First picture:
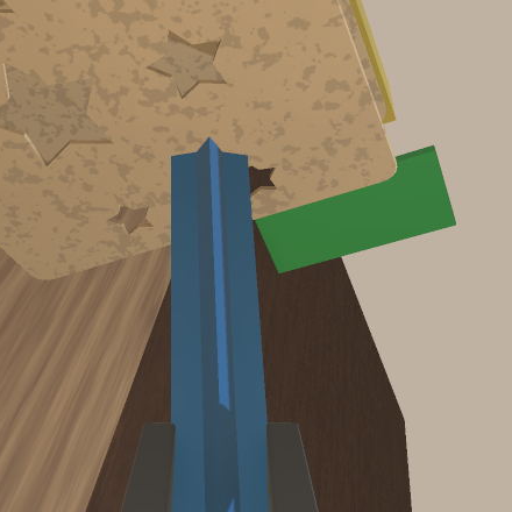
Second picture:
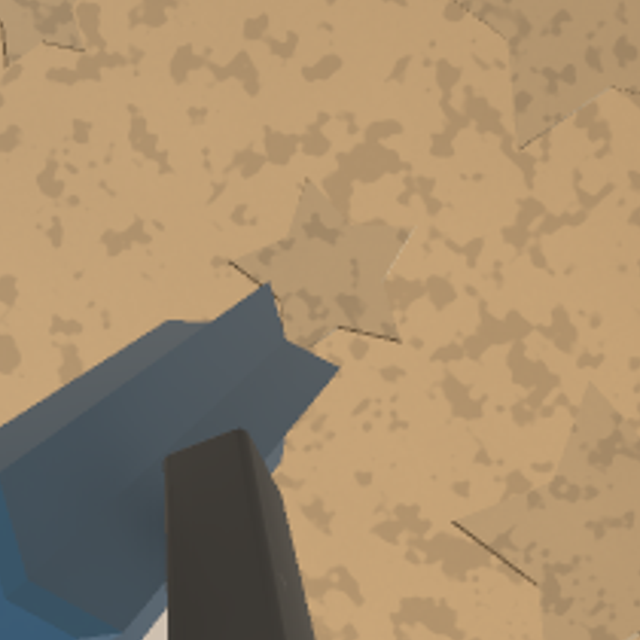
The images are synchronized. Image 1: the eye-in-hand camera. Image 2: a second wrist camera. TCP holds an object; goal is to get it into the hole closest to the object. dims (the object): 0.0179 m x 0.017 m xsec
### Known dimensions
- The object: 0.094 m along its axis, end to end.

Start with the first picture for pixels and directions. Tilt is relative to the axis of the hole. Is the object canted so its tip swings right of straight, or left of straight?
Left

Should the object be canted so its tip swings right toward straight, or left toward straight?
Right

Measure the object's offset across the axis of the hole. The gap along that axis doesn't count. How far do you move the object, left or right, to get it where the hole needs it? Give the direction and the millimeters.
6 mm left

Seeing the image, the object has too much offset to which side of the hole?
The right

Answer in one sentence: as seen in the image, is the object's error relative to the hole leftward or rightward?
Its error is rightward.

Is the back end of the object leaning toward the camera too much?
No

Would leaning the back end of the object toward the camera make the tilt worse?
No

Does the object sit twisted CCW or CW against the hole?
It sits twisted 25° CW.
